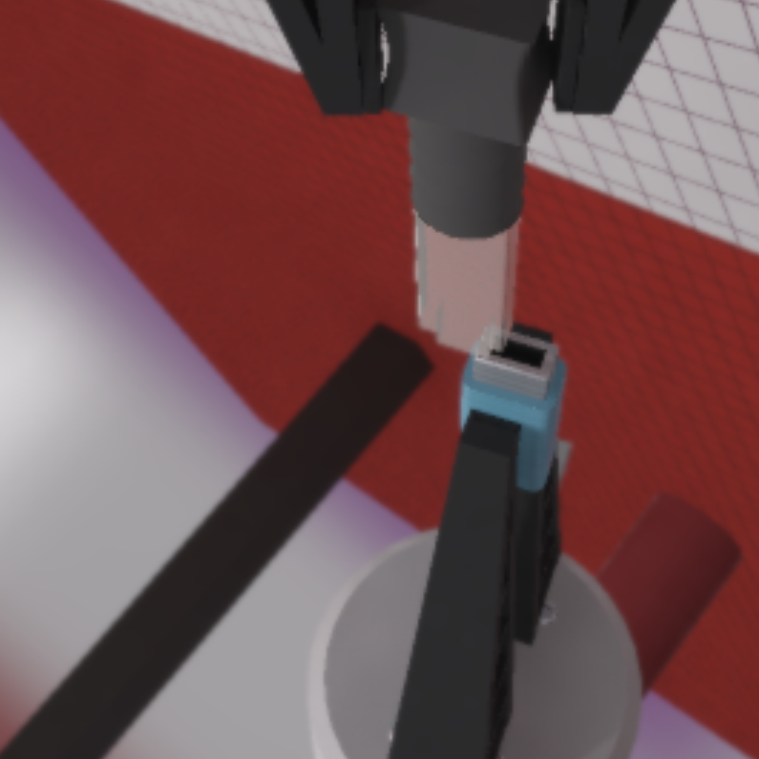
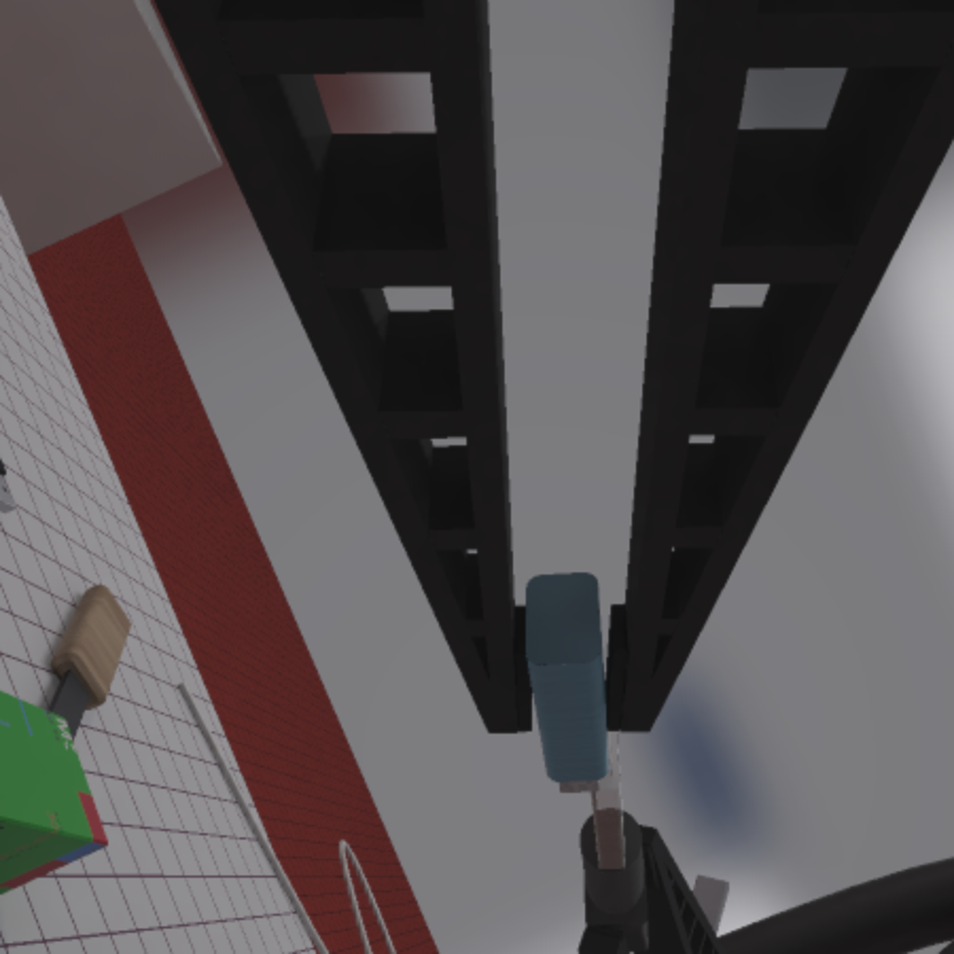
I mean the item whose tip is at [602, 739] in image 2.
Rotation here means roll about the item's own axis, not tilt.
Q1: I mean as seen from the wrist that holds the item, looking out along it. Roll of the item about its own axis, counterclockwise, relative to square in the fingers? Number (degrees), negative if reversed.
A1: -19.4

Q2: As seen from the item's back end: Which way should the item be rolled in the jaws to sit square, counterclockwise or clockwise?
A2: counterclockwise

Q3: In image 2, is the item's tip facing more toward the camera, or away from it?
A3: toward

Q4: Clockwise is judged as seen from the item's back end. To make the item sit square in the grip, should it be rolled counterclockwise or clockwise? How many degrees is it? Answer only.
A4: counterclockwise, 19.4 degrees
